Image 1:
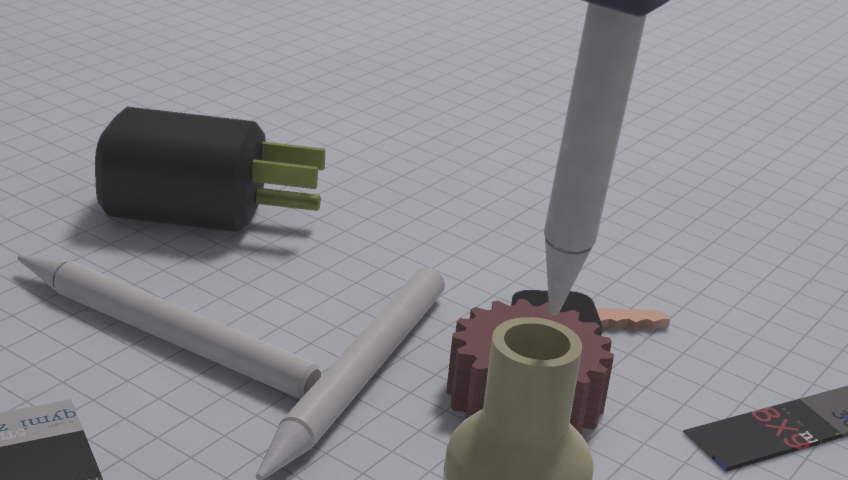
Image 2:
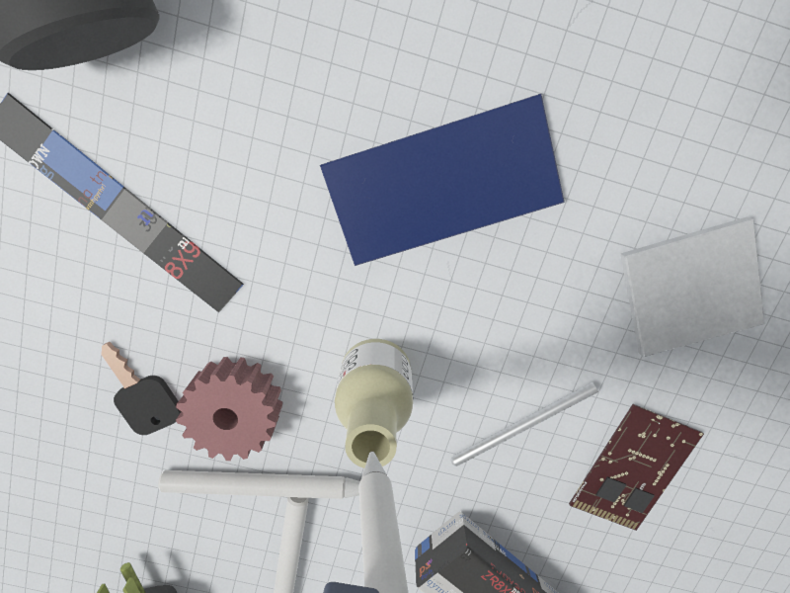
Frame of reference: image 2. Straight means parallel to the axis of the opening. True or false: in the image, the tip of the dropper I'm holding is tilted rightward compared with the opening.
False

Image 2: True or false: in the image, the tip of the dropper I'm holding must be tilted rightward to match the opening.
True

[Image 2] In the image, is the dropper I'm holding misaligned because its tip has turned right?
No

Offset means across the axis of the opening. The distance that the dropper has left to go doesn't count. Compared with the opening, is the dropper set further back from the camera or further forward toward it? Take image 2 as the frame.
Further forward

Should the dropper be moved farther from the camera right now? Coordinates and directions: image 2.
Yes

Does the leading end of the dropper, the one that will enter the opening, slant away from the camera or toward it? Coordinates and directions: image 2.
away
